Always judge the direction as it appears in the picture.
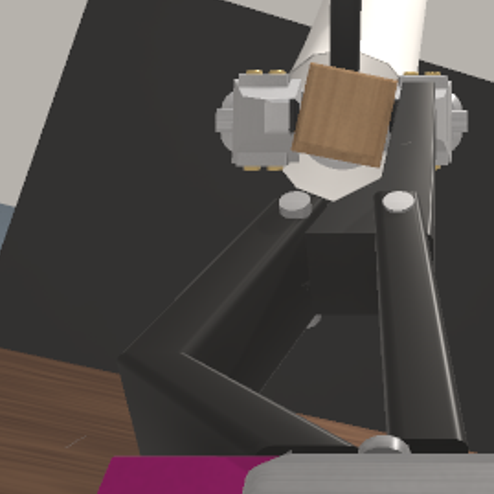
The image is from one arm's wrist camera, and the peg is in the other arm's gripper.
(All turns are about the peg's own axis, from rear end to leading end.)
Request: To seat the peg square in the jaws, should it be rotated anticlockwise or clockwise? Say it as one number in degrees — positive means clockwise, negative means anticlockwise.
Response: -11.5
